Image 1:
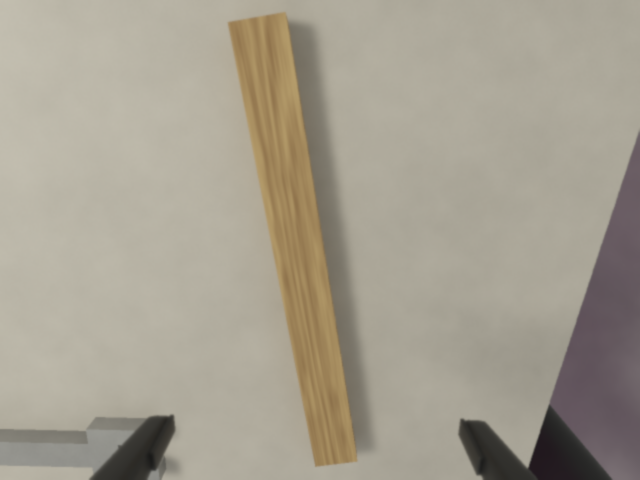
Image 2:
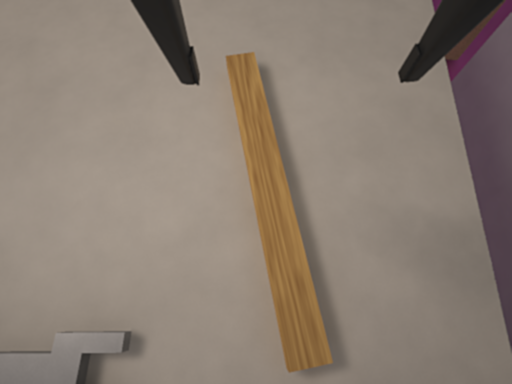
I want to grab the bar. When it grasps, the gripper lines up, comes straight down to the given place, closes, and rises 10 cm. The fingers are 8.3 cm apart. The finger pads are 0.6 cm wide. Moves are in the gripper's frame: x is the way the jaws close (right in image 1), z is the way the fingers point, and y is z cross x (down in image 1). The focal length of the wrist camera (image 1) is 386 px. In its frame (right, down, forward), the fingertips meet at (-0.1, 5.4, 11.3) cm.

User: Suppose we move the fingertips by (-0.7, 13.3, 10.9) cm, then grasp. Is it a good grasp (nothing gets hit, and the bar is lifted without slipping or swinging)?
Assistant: No

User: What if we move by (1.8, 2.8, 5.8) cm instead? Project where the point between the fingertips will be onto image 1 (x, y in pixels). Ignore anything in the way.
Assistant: (356, 384)

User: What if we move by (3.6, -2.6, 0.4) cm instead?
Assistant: (442, 340)

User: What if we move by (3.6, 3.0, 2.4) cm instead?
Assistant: (411, 445)

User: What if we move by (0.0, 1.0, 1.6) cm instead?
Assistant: (317, 415)

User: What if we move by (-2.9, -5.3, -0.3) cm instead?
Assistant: (203, 253)

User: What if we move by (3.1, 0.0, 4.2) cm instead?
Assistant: (395, 348)
